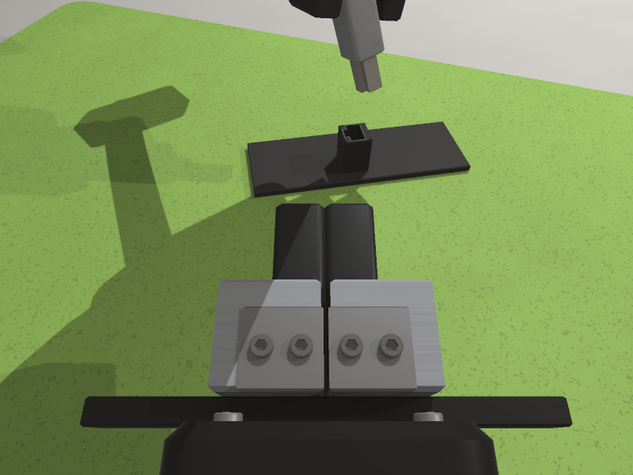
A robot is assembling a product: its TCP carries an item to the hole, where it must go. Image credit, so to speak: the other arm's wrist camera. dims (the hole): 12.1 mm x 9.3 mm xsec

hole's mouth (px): [355, 132]
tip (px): [369, 87]
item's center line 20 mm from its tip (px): [360, 42]
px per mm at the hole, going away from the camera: 1.2
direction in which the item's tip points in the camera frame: [0.28, 0.73, 0.62]
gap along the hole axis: 26.7 mm
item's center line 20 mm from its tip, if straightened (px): [374, 43]
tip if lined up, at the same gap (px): [360, 84]
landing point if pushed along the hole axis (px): [363, 135]
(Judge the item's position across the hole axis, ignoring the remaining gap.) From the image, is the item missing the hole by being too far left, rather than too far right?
No
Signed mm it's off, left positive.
-4.4 mm
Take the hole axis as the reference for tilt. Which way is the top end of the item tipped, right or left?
It's tipped left.
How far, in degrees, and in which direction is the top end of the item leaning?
18.0° to the left
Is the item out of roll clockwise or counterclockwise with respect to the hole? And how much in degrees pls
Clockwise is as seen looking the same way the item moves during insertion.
15.1° counterclockwise
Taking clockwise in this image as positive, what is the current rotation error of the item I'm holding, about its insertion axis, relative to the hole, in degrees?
-15.1°
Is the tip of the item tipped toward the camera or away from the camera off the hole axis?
toward
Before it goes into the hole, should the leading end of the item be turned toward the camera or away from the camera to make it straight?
away
